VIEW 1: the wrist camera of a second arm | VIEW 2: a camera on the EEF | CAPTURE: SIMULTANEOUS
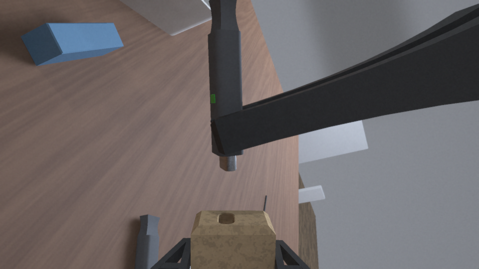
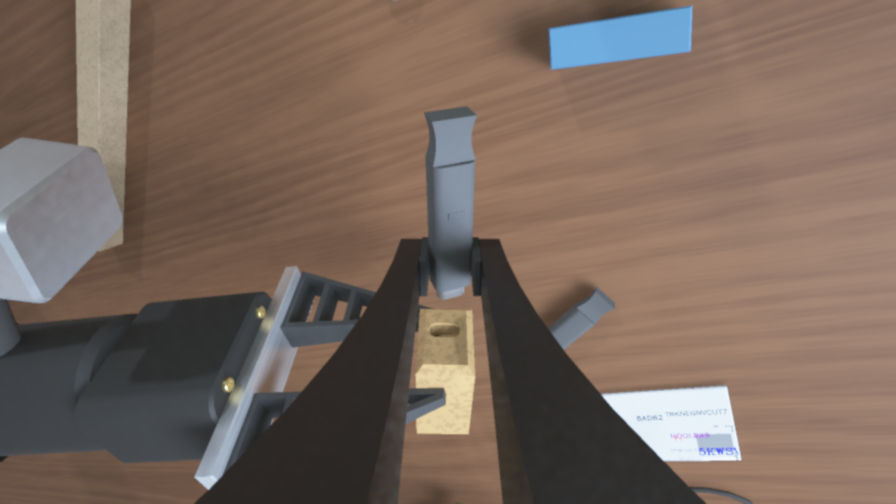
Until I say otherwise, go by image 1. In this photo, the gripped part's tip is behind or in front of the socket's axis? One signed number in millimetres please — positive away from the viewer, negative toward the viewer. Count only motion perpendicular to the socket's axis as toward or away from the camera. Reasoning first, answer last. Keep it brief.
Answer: Image 1: tip at (227,168), socket at (226,218)
Image 2: tip at (450,293), socket at (444,330)
Let g be the gap along the axis, d the offset away from image 1's camera, and s the offset to the right in image 1
s ≈ 0.3 mm
In image 1 it looks 18.3 mm out along the axis: 0.93 g + 0.37 d = 18.3
In image 2 it looks 1.5 mm across the axis (right is positive): 1.0 d + 0.01 s = 1.5
Solving: g = 19.1 mm, d = 1.5 mm
Answer: 1.5
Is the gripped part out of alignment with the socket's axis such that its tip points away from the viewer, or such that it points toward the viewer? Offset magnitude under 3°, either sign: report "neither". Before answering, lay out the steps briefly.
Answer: Tip at (227,168)
50 mm back along its center line: (223,33)
If it were straight, that would be at (230,34)
The difference has a component of 1.2 px toward the viewer
At about 0.66 px/mm, that's 1.2 / 0.66 = 1.8 mm
Its back end leans asin(1.8 / 50) = 2° that way, so its tip points away from the viewer
Answer: neither
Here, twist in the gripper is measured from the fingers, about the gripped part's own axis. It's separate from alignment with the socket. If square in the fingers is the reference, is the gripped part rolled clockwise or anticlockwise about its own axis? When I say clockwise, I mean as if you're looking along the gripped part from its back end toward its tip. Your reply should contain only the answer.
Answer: anticlockwise
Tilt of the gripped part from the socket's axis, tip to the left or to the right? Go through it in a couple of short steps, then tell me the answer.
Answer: Tip at (227,168)
50 mm back along its center line: (223,33)
If it were straight, that would be at (230,34)
The difference has a component of 6.2 px to the left
At about 2.76 px/mm, that's 6.2 / 2.76 = 2.2 mm
Its back end leans asin(2.2 / 50) = 3° that way, so its tip points to the right
Answer: right
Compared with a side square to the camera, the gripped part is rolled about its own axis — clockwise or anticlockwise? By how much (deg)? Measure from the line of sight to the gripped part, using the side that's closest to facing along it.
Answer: 21° anticlockwise
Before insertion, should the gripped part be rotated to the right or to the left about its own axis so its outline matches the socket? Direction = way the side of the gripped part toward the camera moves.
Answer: left
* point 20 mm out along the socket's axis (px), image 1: (227,167)
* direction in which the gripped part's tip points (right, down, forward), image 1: [0.02, 0.99, 0.14]
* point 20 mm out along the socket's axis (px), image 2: (445,290)
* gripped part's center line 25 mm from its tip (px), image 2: (450,232)
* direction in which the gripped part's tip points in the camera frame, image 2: [0.00, 0.79, 0.62]
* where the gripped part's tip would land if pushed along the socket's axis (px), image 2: (448,330)
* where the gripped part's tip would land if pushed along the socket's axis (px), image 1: (227,216)
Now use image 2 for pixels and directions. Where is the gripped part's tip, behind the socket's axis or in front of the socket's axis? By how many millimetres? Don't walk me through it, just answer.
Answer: 0.3 mm in front
